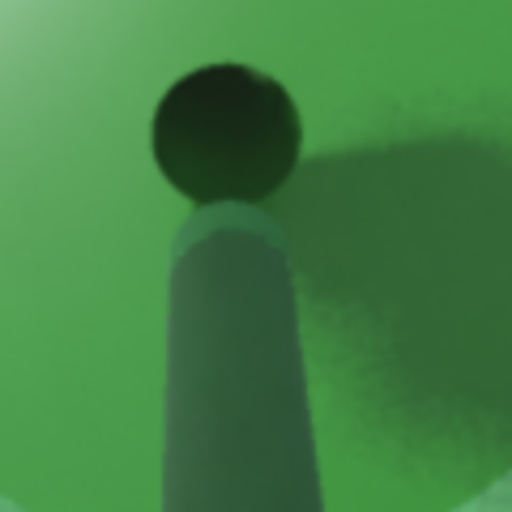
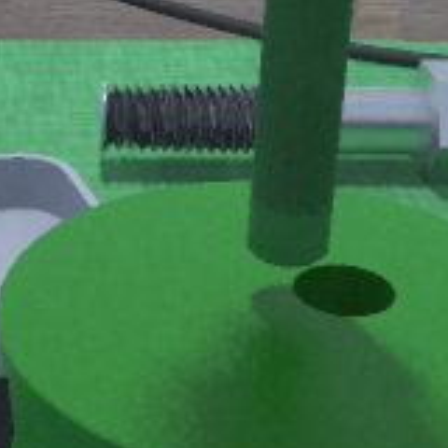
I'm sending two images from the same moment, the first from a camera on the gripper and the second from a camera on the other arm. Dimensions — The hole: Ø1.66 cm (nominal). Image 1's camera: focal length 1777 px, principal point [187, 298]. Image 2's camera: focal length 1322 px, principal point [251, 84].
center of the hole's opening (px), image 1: [226, 136]
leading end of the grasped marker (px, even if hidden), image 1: [228, 254]
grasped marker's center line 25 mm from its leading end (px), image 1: [233, 350]
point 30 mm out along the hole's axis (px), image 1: [232, 232]
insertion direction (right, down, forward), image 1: [0.00, -0.39, 0.92]
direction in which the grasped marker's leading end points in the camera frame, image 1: [0.00, -0.39, 0.92]
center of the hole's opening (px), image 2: [344, 289]
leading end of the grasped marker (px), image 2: [286, 250]
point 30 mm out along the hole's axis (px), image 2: [363, 115]
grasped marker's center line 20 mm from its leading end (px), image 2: [297, 131]
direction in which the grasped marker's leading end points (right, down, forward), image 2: [-0.07, 0.93, 0.35]
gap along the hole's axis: 8 mm
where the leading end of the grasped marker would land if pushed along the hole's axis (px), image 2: [282, 297]
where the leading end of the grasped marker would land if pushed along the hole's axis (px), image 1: [227, 227]

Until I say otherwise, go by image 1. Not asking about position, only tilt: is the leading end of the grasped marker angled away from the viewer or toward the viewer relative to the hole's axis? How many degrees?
0°

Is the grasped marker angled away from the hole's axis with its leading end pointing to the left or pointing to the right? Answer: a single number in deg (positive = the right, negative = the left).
0

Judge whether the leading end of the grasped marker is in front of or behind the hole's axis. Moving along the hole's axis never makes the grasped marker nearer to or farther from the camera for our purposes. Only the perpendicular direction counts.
behind

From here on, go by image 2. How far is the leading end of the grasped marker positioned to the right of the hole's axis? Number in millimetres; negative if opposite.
-10
